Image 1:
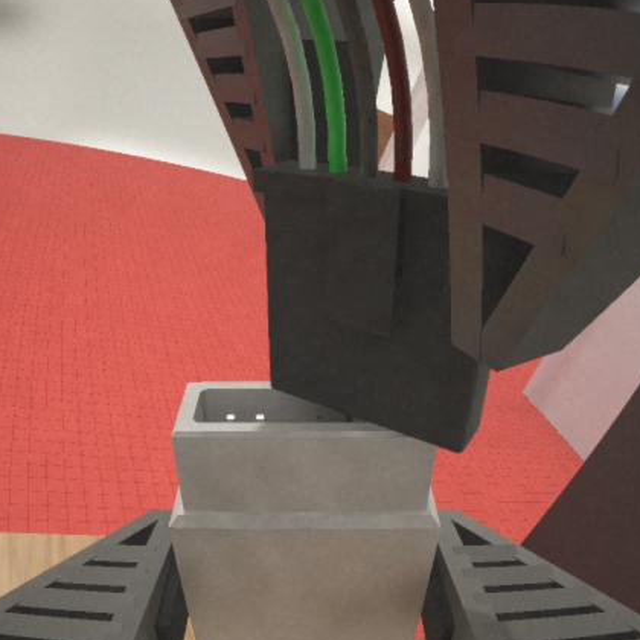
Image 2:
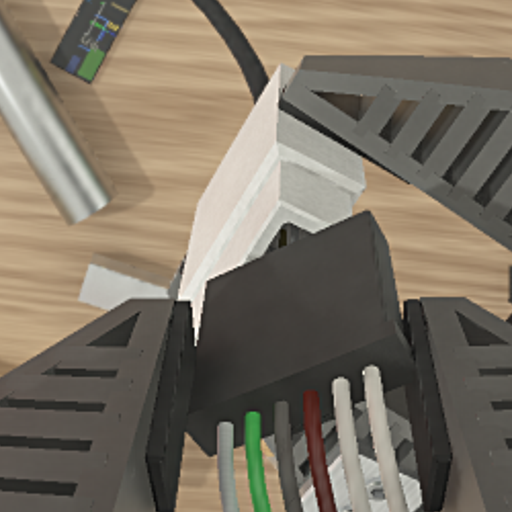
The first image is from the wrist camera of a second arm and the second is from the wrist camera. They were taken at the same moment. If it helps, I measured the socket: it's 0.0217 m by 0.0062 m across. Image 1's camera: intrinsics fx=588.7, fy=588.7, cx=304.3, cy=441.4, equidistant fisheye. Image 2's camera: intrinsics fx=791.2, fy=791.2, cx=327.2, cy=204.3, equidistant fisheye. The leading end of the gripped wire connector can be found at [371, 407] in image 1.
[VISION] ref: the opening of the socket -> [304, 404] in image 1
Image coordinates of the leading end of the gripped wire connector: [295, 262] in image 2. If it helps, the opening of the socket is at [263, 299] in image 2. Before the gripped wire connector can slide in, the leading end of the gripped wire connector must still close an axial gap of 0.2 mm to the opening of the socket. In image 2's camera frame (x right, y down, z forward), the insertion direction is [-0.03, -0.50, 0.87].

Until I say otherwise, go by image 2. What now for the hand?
Turn the gripped wire connector 33 degrees counterclockwise, as seen from its tail end. Move the gripped wire connector 4 mm left and 6 mm to the far side. Then push it straight in.
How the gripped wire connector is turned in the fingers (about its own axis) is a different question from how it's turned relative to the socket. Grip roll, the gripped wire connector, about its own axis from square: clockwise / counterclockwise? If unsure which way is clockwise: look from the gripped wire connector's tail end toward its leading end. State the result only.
Counterclockwise
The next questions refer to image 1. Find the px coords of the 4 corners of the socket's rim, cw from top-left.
[200, 388], [408, 388], [417, 422], [191, 422]
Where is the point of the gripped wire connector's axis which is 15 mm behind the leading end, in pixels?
[381, 262]
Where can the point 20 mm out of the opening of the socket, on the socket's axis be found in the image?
[304, 204]
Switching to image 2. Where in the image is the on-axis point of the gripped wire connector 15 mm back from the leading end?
[295, 348]
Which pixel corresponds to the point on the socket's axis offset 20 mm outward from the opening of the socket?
[257, 421]
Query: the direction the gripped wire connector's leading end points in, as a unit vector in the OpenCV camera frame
[-0.03, -0.50, 0.87]
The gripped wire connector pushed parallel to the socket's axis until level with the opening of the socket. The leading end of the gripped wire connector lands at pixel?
[295, 262]
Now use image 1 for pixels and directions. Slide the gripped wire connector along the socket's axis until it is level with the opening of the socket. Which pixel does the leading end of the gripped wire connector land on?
[371, 408]
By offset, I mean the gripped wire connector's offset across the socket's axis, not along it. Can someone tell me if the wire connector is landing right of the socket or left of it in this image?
It's landing right of it.
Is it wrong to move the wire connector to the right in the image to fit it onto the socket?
Yes
